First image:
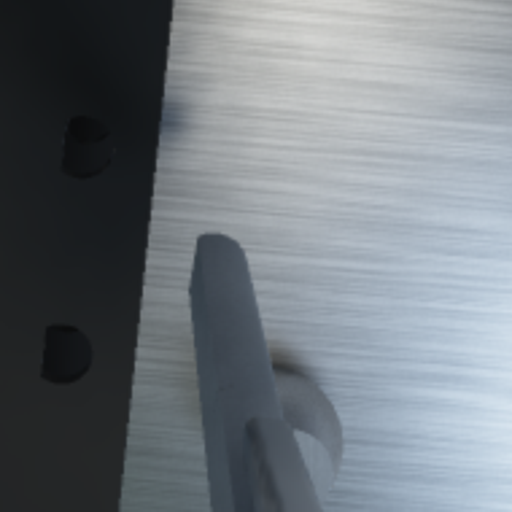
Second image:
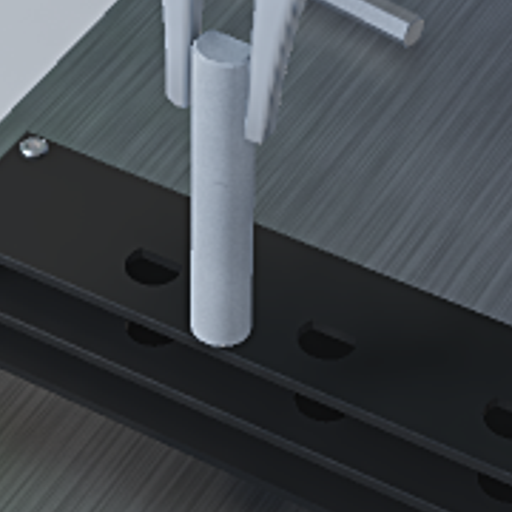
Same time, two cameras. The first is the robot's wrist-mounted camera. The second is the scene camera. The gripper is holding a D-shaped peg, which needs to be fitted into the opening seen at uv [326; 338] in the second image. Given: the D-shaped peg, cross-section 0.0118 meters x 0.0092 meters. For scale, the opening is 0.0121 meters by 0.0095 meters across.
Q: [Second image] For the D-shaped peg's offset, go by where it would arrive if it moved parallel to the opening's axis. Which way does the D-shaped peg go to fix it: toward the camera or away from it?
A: Away from the camera, 16.7 mm.
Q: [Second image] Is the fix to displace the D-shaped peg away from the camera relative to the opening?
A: Yes
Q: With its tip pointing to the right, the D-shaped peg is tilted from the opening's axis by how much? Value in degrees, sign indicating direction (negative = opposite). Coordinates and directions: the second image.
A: 0.0
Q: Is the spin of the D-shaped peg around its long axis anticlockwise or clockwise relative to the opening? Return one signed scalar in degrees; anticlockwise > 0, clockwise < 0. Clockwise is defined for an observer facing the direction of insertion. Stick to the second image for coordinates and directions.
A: -3.0
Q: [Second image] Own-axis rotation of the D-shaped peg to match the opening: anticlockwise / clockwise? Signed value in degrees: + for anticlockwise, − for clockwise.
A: +3.0
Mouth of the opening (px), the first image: [81, 147]
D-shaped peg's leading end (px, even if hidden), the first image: [212, 264]
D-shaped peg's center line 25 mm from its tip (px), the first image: [226, 351]
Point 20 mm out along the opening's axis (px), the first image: [74, 193]
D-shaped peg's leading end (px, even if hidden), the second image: [221, 327]
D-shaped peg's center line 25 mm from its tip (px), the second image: [222, 231]
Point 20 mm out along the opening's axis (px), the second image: [329, 265]
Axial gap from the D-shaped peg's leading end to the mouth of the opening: 17.4 mm
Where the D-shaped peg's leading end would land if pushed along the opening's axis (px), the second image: [220, 391]
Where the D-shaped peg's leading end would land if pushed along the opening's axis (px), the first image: [205, 218]
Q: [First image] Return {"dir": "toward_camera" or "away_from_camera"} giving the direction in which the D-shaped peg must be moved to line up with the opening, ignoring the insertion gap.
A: {"dir": "toward_camera"}
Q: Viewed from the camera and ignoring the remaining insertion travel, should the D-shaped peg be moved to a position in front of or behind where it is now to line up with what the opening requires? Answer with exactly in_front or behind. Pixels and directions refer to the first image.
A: in_front
